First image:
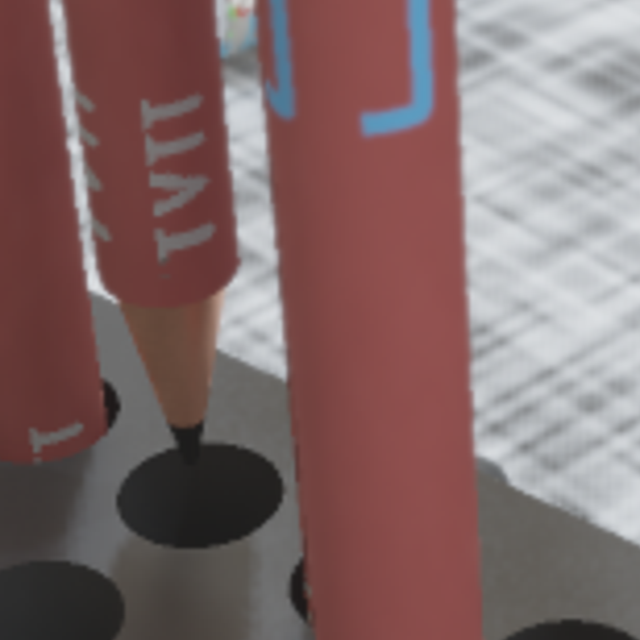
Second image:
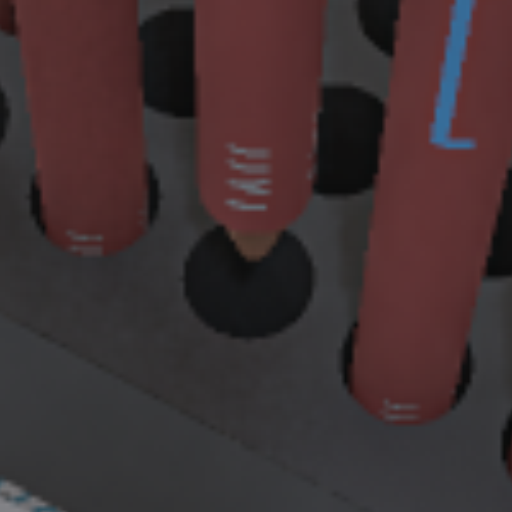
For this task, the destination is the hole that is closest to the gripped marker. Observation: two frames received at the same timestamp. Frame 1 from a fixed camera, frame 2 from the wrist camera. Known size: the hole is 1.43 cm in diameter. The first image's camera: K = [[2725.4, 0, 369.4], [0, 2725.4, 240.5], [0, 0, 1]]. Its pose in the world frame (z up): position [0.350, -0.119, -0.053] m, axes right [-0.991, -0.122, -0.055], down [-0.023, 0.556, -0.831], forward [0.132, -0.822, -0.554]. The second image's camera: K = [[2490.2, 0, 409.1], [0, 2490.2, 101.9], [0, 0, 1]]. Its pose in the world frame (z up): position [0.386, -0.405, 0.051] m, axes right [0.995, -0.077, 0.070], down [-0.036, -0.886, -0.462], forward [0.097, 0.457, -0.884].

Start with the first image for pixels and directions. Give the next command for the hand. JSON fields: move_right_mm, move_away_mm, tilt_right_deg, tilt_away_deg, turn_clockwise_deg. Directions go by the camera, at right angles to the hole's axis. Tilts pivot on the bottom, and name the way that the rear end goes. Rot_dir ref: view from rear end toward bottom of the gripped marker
{"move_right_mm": 0.5, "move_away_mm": 0.0, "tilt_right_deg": 0, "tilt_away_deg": 0, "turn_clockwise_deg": 0}
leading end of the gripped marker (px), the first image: (190, 461)
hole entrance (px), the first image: (200, 494)
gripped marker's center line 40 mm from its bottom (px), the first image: (144, 50)
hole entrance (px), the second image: (248, 278)
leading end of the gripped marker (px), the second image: (253, 263)
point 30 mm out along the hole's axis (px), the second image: (252, 155)
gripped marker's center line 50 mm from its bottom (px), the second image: (259, 35)
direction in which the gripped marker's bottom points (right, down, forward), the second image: [-0.07, 0.47, 0.88]
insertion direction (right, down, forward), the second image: [-0.07, 0.46, 0.88]
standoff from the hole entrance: 3.7 mm
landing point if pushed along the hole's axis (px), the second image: (253, 276)
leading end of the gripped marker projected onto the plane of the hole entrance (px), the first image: (194, 495)

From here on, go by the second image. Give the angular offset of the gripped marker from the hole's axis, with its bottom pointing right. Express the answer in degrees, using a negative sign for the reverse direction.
0
